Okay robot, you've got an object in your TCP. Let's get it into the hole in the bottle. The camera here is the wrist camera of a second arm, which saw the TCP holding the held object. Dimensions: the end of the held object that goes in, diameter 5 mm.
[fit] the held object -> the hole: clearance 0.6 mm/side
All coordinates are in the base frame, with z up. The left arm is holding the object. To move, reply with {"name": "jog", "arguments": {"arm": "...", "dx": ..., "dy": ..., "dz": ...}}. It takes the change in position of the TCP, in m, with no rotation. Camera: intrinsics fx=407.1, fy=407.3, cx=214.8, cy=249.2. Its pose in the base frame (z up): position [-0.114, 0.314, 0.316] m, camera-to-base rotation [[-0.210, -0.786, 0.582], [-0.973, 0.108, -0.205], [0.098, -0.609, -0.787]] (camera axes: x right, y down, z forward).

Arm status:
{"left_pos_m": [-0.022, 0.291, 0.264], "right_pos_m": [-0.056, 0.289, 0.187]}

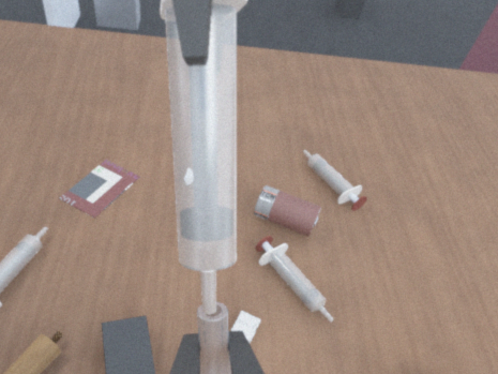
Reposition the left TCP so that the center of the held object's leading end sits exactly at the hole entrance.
{"name": "jog", "arguments": {"arm": "left", "dx": 0.002, "dy": -0.002, "dz": -0.003}}
